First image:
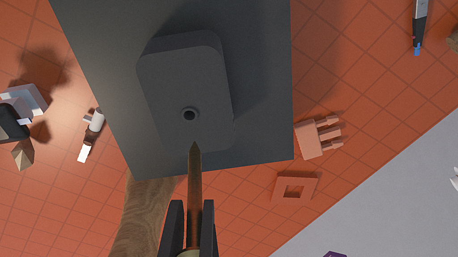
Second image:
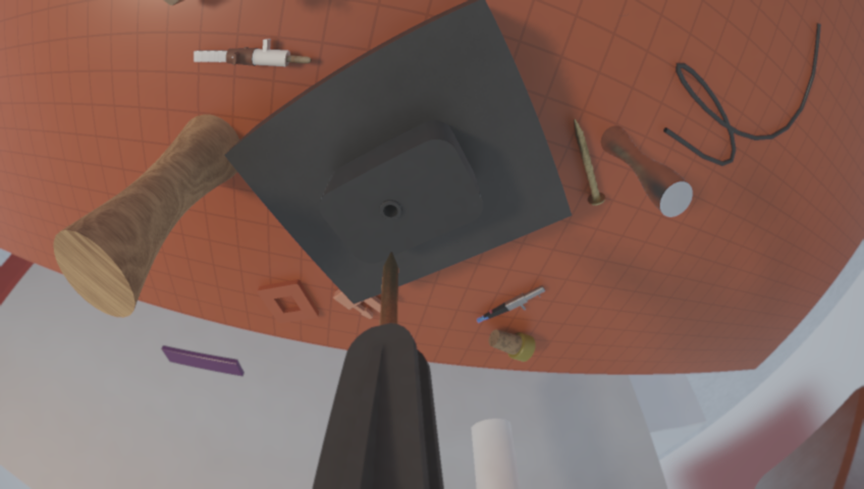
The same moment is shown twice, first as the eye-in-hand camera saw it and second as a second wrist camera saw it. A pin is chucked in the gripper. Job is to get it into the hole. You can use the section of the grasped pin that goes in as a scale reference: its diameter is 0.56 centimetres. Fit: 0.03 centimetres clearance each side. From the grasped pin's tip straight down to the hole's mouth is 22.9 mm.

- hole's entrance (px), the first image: (189, 115)
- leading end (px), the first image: (194, 141)
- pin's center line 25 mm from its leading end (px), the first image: (194, 180)
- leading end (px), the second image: (391, 252)
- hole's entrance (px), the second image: (390, 211)
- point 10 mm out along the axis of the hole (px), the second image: (388, 224)
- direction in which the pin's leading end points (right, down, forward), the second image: [-0.05, -0.65, 0.76]
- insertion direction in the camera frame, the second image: [-0.03, -0.61, 0.79]
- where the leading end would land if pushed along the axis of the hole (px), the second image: (394, 218)
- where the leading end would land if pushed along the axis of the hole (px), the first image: (197, 114)

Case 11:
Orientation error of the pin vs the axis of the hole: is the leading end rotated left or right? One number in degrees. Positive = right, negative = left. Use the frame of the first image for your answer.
-3

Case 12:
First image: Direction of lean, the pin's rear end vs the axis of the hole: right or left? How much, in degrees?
3 deg right

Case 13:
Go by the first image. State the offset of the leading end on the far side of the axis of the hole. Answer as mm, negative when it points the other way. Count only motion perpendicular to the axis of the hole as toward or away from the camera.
-1

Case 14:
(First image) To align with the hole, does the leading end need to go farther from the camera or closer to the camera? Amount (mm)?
1 mm farther
